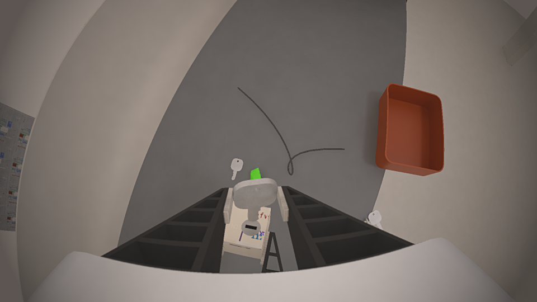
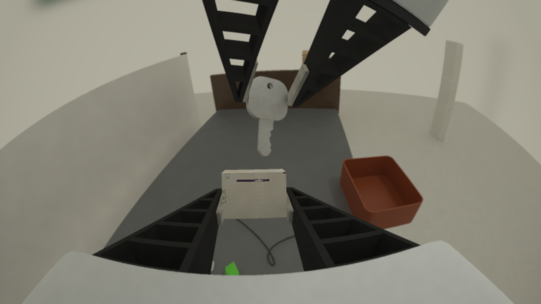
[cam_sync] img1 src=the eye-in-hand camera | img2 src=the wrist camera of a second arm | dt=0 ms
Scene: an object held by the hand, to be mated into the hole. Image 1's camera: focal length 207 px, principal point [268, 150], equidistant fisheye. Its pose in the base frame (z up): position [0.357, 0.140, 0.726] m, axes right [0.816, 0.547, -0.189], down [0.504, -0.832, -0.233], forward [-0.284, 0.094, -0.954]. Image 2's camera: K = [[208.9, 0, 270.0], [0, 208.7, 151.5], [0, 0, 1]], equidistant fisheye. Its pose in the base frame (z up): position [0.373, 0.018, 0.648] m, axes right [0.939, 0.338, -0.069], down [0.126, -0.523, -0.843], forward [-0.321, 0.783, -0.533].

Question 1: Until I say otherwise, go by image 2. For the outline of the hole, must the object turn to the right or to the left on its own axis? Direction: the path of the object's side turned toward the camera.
Left

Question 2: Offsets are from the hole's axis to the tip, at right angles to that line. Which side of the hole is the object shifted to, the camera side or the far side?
The far side, 2.4 mm.

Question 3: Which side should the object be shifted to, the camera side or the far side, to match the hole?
The camera side, 2.4 mm.

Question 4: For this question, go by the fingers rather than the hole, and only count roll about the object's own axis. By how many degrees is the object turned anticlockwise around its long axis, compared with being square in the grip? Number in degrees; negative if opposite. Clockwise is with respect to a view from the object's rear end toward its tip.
9

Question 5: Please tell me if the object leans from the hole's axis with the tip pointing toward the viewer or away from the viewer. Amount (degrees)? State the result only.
Away, 3°

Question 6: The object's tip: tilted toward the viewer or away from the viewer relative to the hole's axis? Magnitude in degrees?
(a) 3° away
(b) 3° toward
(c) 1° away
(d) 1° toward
a
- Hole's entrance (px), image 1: [251, 227]
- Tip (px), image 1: [253, 219]
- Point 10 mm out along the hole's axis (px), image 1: [250, 220]
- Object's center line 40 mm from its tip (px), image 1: [255, 187]
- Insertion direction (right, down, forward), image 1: [-0.03, 0.76, 0.65]
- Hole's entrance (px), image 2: [262, 169]
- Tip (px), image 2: [264, 155]
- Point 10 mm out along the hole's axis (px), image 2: [261, 151]
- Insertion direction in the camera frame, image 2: [0.02, 1.00, -0.09]
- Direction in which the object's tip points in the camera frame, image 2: [-0.05, 1.00, -0.04]
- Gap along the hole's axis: 7.7 mm
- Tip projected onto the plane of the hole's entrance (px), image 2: [265, 169]
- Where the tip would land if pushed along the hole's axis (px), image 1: [254, 225]

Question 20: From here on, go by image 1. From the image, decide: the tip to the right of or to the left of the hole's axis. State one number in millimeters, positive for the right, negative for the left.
2.3
